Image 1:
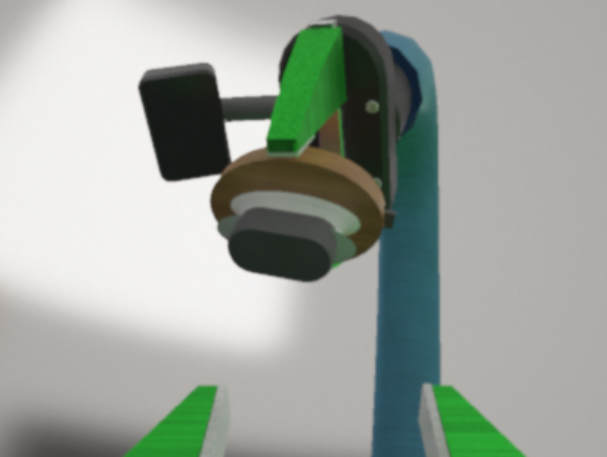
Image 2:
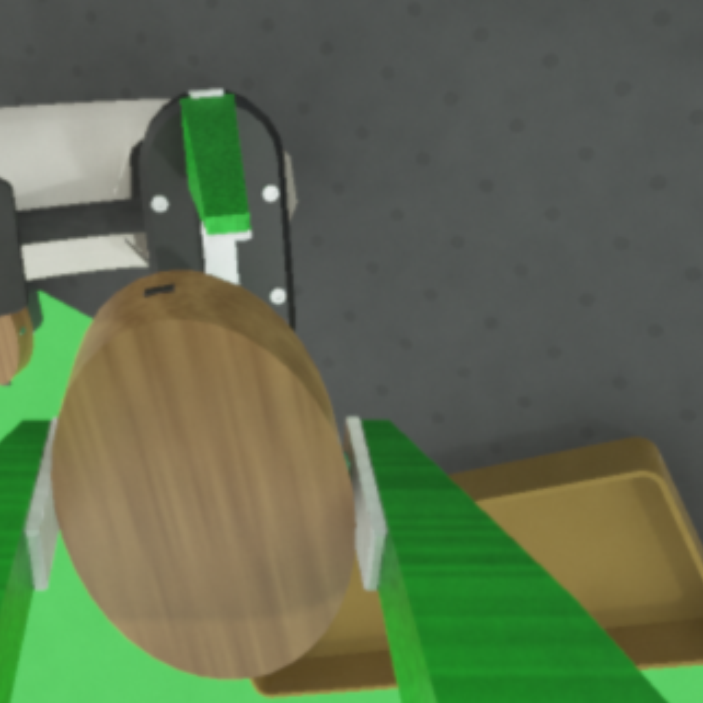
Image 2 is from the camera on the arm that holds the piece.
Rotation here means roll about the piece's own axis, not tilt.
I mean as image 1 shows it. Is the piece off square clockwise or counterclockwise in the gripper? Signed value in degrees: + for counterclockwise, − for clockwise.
-12
